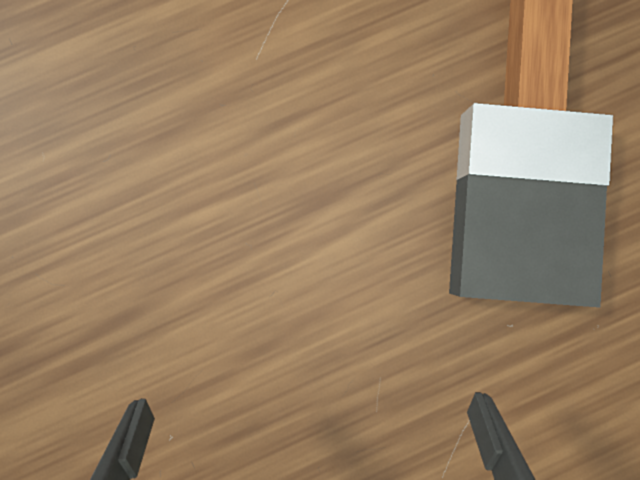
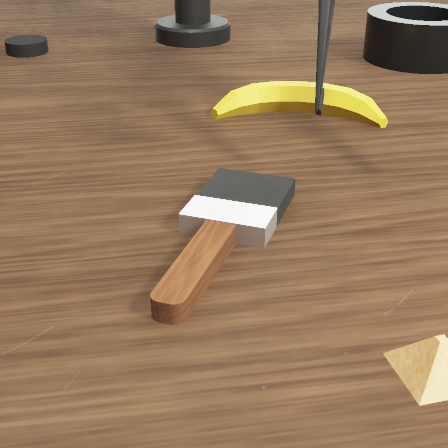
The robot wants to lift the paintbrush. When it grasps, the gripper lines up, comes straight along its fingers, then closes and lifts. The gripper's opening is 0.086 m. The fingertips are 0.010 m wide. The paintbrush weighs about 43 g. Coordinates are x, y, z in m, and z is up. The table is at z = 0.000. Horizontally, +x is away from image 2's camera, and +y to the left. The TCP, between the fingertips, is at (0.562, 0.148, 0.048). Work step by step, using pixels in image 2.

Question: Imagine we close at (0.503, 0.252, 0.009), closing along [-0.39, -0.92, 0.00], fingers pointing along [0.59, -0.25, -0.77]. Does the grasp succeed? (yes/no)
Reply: Open fingertips: (158, 206) and (294, 233)
Their height above the table: 0.009 m
Way in: clear.
The fingers overlap it by 0.010 m from their tips.
Width at the pads: 0.052 m
Once gripped, the pads press on it head-on.
Weight: about 43 g
Center of mass: (226, 224)
The pads can hold that.
Answer: yes
